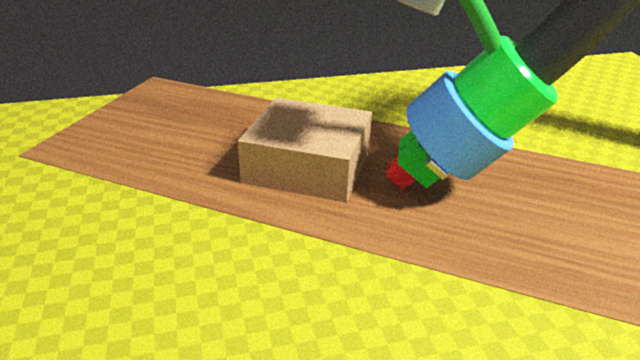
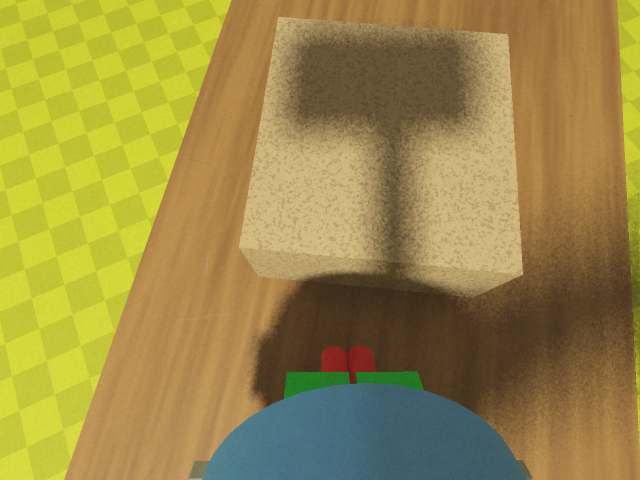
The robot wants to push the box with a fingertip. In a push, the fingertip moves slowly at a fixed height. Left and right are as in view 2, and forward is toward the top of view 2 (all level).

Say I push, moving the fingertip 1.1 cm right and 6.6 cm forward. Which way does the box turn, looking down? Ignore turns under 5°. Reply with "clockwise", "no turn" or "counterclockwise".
no turn
